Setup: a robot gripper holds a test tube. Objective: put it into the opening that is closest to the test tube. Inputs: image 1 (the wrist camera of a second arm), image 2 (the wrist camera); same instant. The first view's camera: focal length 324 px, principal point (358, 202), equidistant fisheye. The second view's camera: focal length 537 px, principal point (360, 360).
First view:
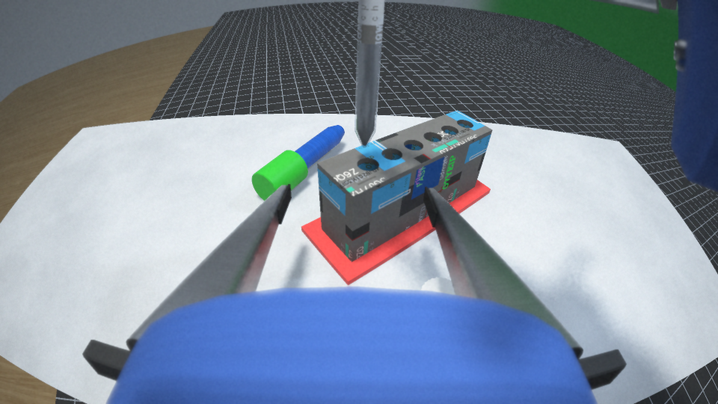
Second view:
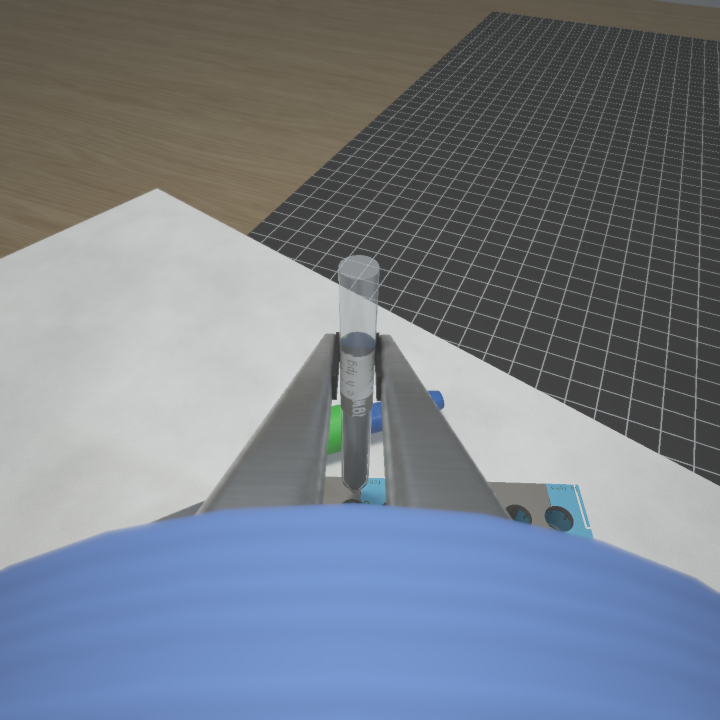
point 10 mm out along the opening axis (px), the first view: (369, 145)

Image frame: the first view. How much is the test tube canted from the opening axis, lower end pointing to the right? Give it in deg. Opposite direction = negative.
0

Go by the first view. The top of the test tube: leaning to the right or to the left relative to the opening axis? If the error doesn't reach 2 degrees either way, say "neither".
neither
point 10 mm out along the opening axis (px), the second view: (352, 496)
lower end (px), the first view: (364, 146)
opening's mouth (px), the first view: (368, 164)
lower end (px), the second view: (354, 490)
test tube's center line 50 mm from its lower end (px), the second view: (356, 395)
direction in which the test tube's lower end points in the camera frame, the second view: [-0.02, 0.70, 0.72]
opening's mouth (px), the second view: (352, 511)
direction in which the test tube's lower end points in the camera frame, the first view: [-0.03, 0.73, 0.68]
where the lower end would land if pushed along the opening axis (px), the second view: (354, 501)
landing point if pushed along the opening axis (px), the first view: (363, 159)

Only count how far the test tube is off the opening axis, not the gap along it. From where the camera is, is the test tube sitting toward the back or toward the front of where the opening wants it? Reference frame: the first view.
back
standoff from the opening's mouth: 7 mm
